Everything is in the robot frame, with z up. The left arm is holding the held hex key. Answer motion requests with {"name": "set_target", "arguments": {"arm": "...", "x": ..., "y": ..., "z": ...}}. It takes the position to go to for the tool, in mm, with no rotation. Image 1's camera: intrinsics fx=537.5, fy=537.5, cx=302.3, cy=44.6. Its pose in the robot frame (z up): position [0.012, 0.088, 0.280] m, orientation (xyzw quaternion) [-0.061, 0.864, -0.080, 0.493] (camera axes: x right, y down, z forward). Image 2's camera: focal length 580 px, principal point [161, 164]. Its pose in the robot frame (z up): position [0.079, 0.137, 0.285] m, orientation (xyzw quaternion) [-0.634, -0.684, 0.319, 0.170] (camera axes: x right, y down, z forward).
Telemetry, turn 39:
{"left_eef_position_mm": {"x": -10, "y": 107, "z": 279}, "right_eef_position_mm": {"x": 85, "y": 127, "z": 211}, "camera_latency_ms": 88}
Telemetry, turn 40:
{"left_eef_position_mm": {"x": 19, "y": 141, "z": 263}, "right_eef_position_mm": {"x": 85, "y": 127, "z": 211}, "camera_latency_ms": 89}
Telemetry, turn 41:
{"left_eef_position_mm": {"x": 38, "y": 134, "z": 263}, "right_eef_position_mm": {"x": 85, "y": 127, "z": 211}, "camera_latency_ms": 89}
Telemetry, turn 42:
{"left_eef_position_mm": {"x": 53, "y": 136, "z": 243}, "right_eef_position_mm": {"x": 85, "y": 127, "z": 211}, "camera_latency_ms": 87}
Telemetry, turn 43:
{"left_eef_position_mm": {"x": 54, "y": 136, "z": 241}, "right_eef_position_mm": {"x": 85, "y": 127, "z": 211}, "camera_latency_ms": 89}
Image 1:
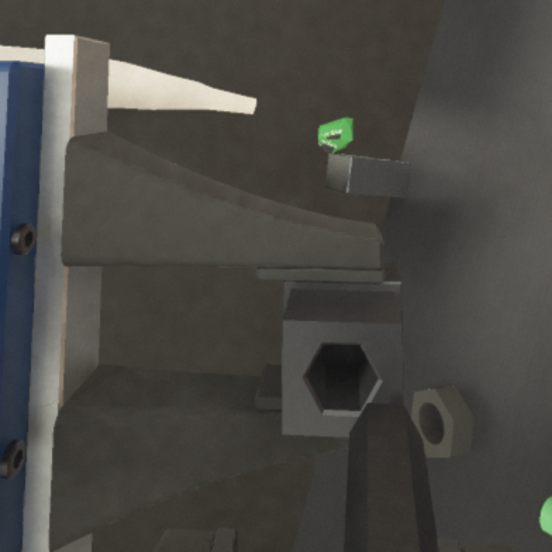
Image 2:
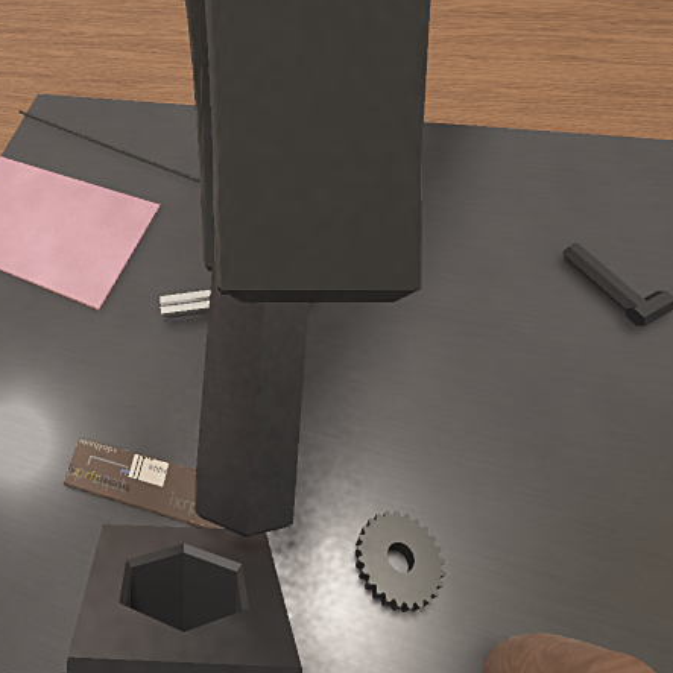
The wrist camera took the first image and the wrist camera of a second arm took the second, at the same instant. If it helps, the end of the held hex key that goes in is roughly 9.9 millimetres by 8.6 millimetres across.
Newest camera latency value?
89 ms
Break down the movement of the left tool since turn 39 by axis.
{"x": 64, "y": 29, "z": -38}
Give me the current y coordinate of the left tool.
136
